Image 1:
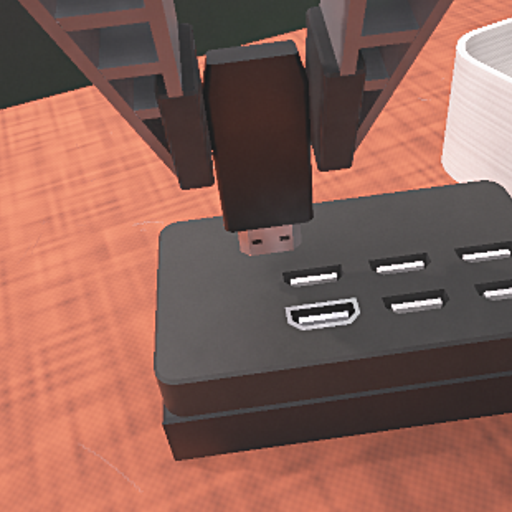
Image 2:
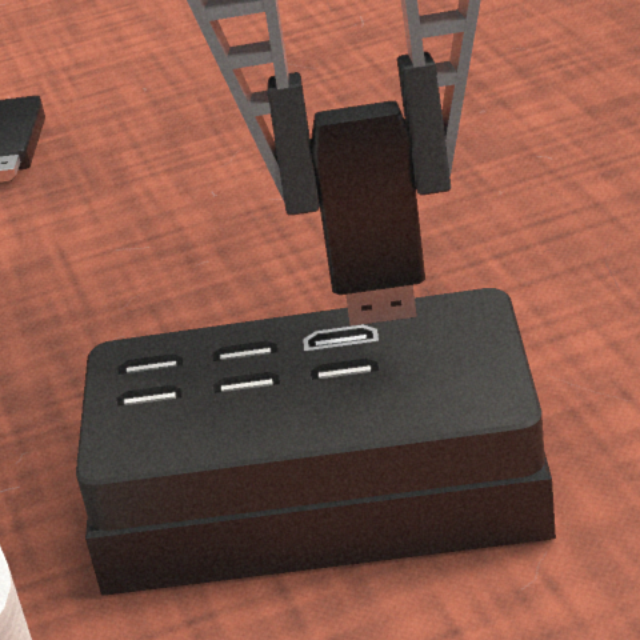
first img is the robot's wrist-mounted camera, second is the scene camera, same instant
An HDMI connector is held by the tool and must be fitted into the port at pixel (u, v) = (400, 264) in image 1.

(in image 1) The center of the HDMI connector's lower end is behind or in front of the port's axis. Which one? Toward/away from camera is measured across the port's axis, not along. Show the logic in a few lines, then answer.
Image 1: lower end at (271, 246), port at (400, 264)
Image 2: lower end at (382, 316), port at (245, 381)
Let g be the gap along the axis, d the offset away from image 1's camera, and s the offset to the right in image 1
s ≈ -30.2 mm
In image 1 it looks 0.2 mm out along the axis: 0.7 g + 0.71 d + 0.11 s = 0.2
In image 2 it looks 8.1 mm out along the axis: 0.81 g - 0.56 d + 0.18 s = 8.1
Solving: g = 12.0 mm, d = -6.8 mm
Answer: In front

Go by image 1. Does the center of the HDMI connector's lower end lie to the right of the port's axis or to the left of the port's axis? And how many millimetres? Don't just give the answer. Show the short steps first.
Lower end at (271, 246), port at (400, 264)
Gap along the axis ≈ 11.9 mm
Pushed straight in, it lands at (274, 282)
Its miss has a component of 126.3 px to the left
Scale that way ≈ 4.18 px/mm
Offset = 126.3 / 4.18 = 30.2 mm
Answer: 30.2 mm left

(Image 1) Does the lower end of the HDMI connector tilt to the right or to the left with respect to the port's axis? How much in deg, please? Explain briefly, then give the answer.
Lower end at (271, 246)
30 mm back along its center line: (260, 137)
If it were straight, that would be at (260, 137)
The difference has a component of 0.2 px to the left
At about 5.03 px/mm, that's 0.2 / 5.03 = 0.0 mm
Its upper end leans asin(0.0 / 30) = 0° that way
Answer: 0°
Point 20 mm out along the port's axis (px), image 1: (406, 200)
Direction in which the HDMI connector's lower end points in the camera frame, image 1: [0.10, 0.79, 0.61]
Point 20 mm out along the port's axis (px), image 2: (231, 305)
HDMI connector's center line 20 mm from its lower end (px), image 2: (372, 236)
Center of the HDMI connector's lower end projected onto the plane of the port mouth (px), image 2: (388, 361)
